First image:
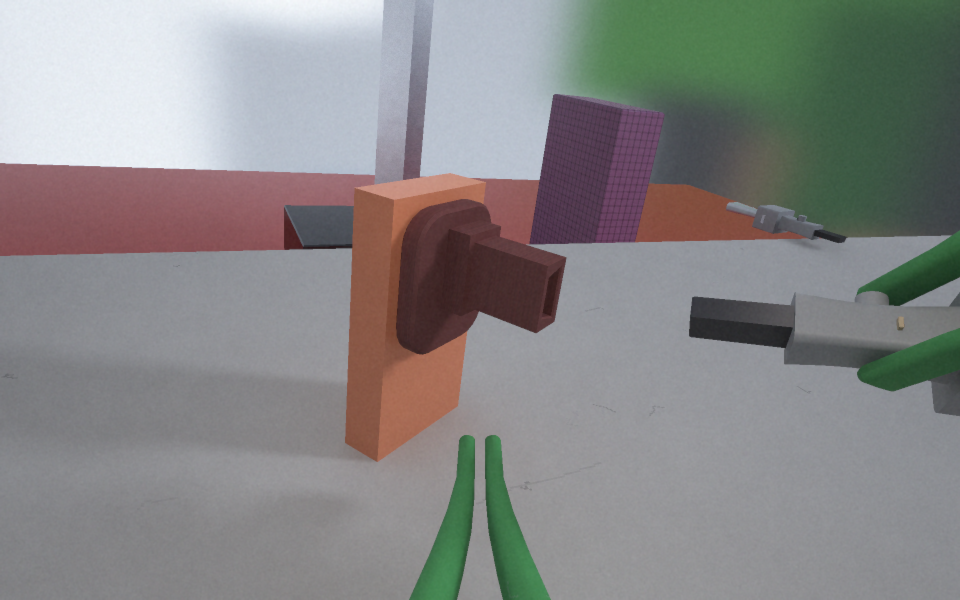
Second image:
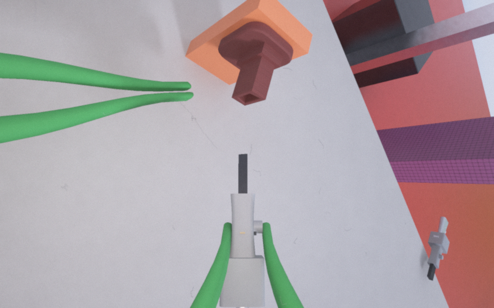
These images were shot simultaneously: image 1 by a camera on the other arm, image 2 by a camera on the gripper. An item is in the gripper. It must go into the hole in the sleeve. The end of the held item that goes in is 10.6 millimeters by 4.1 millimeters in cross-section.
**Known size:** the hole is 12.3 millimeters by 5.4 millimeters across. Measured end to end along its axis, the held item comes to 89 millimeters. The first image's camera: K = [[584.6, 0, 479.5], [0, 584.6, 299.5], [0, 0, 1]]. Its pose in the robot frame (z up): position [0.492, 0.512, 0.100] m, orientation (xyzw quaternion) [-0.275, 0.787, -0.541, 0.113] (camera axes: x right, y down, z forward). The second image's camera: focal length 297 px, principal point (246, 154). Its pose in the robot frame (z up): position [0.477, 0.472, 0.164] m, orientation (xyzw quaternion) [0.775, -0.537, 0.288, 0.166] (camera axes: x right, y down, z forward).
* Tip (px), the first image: (690, 318)
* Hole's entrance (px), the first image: (551, 295)
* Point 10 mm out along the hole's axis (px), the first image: (592, 309)
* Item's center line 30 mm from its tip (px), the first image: (861, 336)
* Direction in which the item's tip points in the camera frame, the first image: [-0.93, -0.10, 0.36]
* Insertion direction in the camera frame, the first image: [-0.82, -0.31, 0.47]
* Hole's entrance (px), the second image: (248, 98)
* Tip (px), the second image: (243, 156)
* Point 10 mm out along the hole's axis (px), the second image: (242, 116)
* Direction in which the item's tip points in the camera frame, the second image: [0.00, -0.96, 0.27]
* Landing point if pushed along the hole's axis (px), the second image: (258, 101)
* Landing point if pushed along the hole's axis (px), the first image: (562, 276)
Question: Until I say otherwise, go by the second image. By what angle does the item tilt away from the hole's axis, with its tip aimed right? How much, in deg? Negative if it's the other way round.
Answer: -15
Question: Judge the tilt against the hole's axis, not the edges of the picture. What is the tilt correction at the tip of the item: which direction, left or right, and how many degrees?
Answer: Right, 15°
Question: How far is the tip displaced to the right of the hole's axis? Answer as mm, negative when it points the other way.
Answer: 5.3
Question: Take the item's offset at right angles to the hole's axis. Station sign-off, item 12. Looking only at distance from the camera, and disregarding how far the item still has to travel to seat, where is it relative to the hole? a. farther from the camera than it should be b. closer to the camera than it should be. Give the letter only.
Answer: b
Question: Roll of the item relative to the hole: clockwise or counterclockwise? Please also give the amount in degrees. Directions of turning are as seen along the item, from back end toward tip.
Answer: Counterclockwise, 40°
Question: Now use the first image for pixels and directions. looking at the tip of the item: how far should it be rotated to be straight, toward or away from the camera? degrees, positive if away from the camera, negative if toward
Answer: +7°
